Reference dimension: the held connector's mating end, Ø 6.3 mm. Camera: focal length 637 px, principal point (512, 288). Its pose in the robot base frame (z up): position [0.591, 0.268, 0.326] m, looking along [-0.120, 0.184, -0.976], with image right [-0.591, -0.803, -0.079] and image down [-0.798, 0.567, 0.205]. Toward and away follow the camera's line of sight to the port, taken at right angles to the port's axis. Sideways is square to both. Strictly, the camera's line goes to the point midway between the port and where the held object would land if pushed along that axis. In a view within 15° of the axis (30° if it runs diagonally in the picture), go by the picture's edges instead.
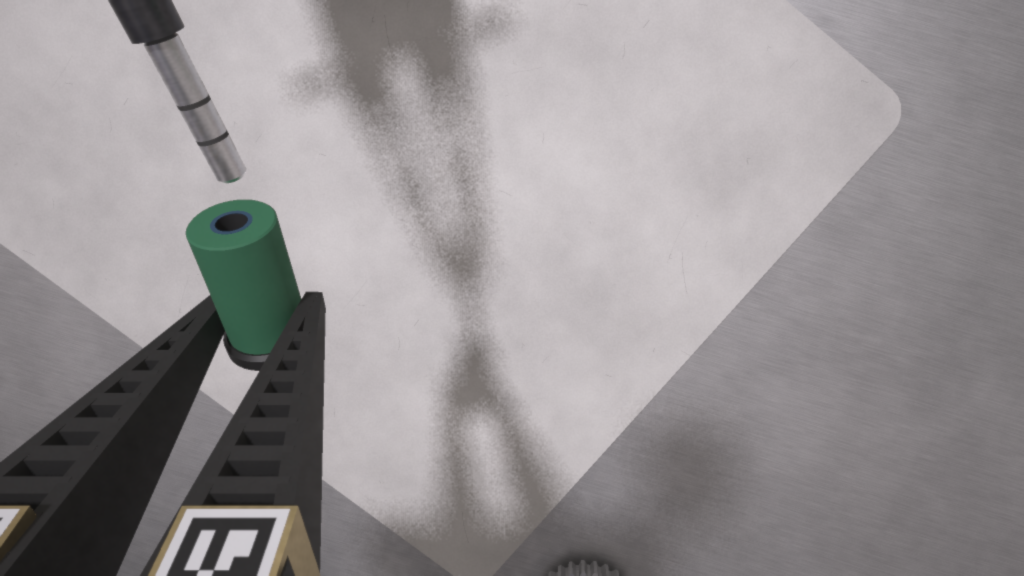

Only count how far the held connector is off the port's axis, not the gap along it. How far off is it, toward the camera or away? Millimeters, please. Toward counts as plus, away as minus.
-5 mm
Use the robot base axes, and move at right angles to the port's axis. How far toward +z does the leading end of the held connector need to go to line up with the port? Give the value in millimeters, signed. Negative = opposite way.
+5
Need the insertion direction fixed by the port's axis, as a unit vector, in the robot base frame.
[-0.68, 0.55, -0.49]
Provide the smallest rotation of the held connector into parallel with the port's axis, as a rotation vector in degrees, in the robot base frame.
[3, -6, -10]
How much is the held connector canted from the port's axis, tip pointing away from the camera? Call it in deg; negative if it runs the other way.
-8
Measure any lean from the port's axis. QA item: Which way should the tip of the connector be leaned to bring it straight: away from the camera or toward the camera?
The tip should be leaned 8° away from the camera.
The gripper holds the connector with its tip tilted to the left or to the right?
The tip is tilted to the right.
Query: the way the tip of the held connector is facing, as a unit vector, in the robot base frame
[-0.81, 0.39, -0.44]
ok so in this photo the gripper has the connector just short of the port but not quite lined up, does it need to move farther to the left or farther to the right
farther to the left
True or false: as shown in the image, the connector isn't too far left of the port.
True
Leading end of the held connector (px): (233, 178)
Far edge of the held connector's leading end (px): (232, 174)
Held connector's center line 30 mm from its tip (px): (158, 34)
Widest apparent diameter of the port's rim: 34 px
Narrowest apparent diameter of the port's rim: 17 px
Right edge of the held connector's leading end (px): (244, 174)
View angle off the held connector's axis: 70°
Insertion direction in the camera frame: [0.00, 0.75, 0.66]
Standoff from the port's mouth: 7 mm
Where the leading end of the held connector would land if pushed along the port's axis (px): (243, 206)
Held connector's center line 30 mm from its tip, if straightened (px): (186, 34)
